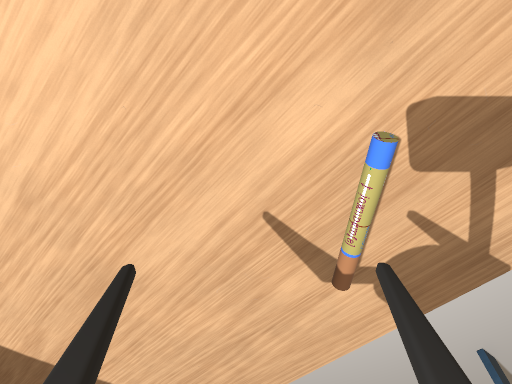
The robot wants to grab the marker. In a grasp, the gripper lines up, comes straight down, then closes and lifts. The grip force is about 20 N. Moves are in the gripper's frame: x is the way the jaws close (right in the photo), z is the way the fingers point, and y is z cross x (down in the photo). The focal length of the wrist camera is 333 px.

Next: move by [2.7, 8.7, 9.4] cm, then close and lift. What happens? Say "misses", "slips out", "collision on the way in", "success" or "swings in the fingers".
collision on the way in

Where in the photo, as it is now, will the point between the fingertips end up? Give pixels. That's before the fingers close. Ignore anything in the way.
[289, 252]

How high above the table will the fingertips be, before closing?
1.0 cm
